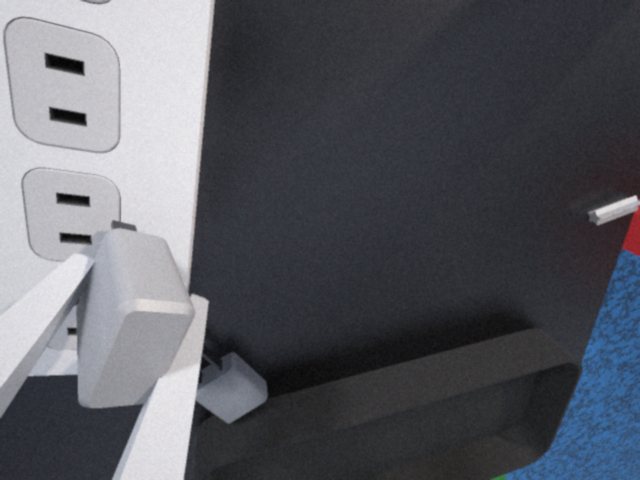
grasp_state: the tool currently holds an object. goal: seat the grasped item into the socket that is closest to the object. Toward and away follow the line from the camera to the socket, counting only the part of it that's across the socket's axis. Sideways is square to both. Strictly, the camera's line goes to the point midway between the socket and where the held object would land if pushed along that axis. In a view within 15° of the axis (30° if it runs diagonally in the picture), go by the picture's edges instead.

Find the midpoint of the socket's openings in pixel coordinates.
x=74, y=219
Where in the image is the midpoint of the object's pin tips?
x=116, y=242
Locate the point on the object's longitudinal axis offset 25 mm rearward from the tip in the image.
x=125, y=288
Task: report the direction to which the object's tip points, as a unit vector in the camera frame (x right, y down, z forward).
[-0.53, -0.47, 0.71]
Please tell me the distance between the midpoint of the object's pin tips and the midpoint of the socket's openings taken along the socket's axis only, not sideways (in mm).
3
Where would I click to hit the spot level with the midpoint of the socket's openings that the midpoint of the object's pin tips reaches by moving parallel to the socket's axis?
x=118, y=237
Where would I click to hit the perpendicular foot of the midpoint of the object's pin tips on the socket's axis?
x=70, y=224
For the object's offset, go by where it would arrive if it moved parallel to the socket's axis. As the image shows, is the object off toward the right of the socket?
Yes
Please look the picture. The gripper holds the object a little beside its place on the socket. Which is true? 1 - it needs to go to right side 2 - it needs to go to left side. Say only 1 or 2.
2
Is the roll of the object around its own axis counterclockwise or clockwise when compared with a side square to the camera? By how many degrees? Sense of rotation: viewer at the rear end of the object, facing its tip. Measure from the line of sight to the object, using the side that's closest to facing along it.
25.2 degrees clockwise
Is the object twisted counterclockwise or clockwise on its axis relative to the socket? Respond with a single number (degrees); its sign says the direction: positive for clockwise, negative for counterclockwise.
17.2
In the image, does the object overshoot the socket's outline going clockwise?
Yes.
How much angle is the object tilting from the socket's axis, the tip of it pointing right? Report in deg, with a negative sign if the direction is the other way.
-15.6
